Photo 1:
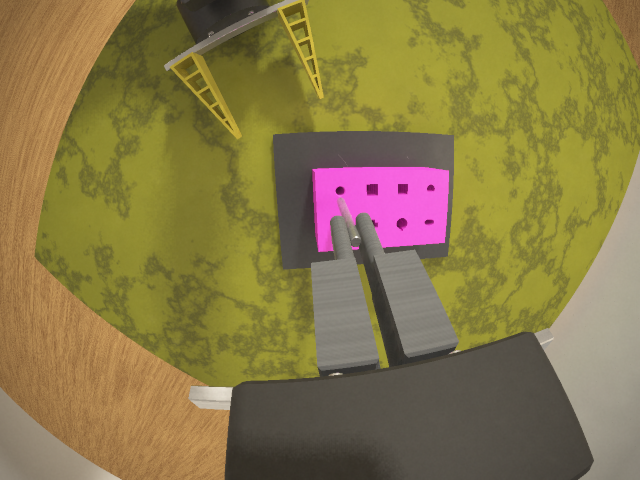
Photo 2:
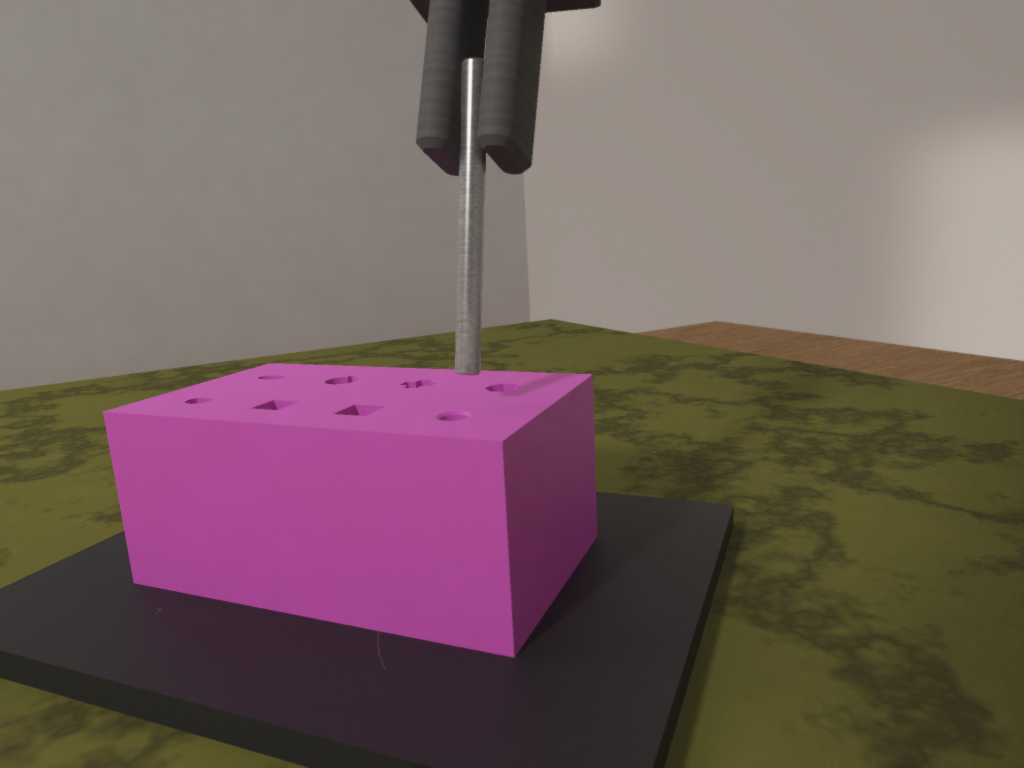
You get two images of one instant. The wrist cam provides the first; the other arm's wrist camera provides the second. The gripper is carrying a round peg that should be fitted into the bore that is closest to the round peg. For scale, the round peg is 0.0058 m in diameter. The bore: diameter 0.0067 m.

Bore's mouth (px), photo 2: (453, 415)
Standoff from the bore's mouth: 8.1 mm
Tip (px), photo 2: (467, 374)
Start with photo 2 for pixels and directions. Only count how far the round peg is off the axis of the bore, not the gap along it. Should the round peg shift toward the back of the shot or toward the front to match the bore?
Toward the front
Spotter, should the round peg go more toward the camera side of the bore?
Yes
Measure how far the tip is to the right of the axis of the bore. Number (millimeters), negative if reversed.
3.7
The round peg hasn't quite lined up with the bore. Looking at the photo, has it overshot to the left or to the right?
It has overshot to the right.
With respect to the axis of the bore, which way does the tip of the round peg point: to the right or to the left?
Left
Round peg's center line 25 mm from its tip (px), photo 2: (470, 261)
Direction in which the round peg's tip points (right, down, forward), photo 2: [-0.03, 0.99, 0.11]
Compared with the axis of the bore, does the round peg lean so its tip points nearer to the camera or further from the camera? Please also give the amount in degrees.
Nearer, 6°
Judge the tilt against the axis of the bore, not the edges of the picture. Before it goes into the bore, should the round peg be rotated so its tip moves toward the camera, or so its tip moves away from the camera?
It should be rotated so its tip moves away from the camera.
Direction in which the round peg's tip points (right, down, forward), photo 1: [-0.05, -0.42, 0.90]
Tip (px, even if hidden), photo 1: (340, 201)
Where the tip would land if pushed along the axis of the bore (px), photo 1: (339, 199)
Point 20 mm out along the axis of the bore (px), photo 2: (447, 325)
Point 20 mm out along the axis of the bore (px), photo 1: (344, 195)
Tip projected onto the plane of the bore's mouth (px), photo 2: (470, 409)
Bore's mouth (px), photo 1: (340, 191)
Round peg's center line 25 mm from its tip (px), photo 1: (345, 213)
